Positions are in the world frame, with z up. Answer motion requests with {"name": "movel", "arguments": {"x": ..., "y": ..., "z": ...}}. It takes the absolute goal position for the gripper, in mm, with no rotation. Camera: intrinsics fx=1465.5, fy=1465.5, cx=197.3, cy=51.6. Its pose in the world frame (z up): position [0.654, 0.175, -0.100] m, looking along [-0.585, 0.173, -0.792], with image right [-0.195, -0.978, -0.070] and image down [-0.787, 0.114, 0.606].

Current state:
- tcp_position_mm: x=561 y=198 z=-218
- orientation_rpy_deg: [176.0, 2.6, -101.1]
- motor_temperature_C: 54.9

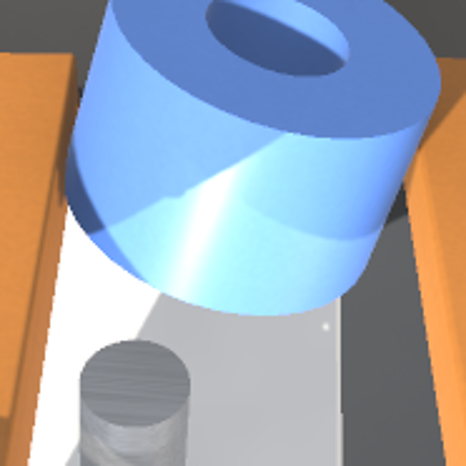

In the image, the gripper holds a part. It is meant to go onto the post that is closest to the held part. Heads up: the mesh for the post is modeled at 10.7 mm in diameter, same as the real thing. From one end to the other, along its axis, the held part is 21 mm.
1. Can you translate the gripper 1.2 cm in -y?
{"name": "movel", "arguments": {"x": 561, "y": 186, "z": -218}}
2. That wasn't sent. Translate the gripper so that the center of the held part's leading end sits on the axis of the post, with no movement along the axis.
{"name": "movel", "arguments": {"x": 563, "y": 204, "z": -203}}
